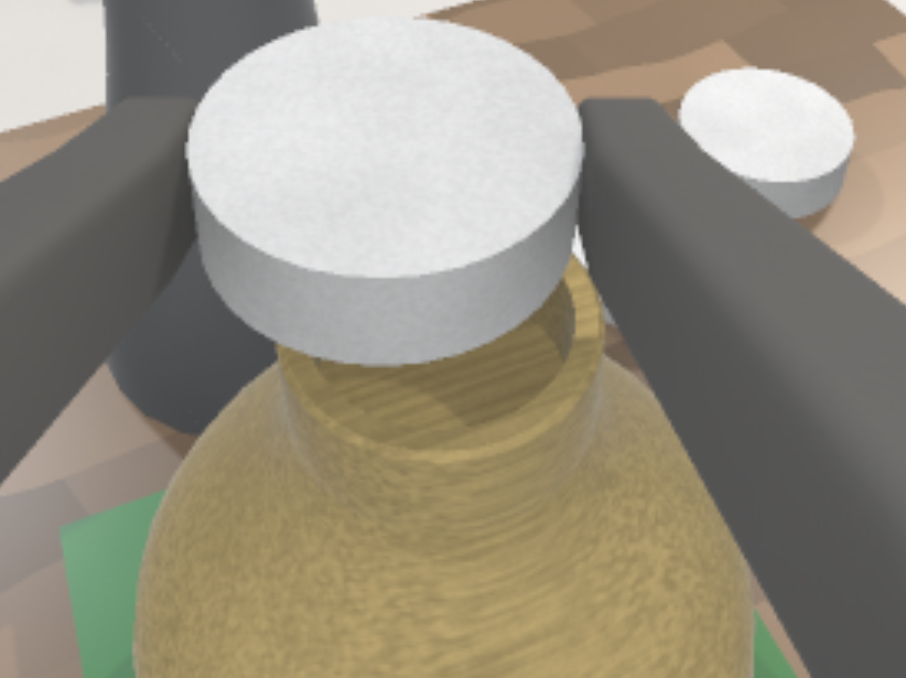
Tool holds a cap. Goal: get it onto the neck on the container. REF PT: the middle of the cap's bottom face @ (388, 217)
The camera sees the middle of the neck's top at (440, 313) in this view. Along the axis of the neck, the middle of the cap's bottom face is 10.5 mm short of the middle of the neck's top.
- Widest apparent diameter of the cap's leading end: 375 px
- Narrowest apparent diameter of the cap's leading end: 267 px
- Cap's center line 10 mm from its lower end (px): (387, 142)
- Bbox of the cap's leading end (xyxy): [199, 99, 574, 367]
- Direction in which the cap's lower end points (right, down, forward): [-0.02, 0.82, 0.57]
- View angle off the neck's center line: 40 deg
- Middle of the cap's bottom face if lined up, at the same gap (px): (439, 243)
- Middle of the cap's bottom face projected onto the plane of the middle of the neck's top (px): (391, 286)
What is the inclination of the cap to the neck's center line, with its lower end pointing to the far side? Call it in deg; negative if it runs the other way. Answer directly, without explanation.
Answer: -1
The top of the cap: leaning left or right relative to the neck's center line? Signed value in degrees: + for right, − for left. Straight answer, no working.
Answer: 1
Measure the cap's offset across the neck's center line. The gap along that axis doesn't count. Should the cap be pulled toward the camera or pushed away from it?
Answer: pulled
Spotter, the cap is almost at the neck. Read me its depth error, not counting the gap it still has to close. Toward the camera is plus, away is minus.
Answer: -3.9 mm
